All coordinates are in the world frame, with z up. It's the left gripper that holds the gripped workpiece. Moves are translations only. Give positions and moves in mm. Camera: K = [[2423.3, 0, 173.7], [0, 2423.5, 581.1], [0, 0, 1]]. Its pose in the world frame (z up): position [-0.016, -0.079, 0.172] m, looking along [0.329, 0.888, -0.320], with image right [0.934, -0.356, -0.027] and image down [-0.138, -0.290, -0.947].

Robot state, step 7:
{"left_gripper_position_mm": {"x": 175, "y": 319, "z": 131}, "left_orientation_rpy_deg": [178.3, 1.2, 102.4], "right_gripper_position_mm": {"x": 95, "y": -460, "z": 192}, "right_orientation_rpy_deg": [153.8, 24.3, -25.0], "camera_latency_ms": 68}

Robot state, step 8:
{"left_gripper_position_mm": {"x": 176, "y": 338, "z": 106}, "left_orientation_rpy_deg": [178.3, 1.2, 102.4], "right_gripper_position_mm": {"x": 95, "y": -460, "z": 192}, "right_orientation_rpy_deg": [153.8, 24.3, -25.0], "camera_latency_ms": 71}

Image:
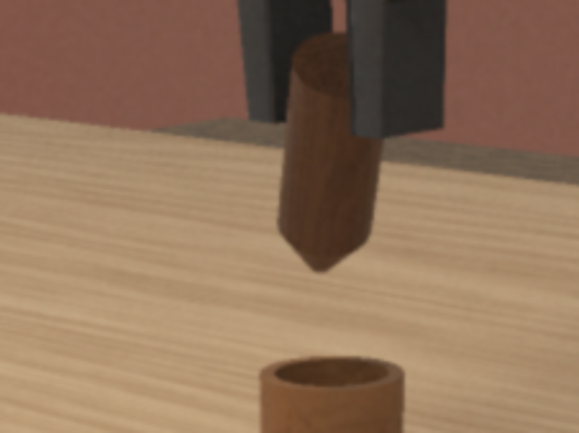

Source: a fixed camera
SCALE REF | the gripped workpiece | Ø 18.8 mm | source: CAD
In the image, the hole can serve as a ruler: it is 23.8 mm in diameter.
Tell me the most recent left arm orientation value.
[178.3, 1.2, 102.4]
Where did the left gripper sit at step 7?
{"x": 175, "y": 319, "z": 131}
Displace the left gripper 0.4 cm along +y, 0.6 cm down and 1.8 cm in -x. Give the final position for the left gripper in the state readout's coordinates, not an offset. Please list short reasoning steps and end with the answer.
Now at {"x": 176, "y": 338, "z": 106}
Move by {"x": -18, "y": 4, "z": -6}
x: 176 - 18 = 158
y: 338 + 4 = 342
z: 106 - 6 = 100
=> {"x": 158, "y": 342, "z": 100}
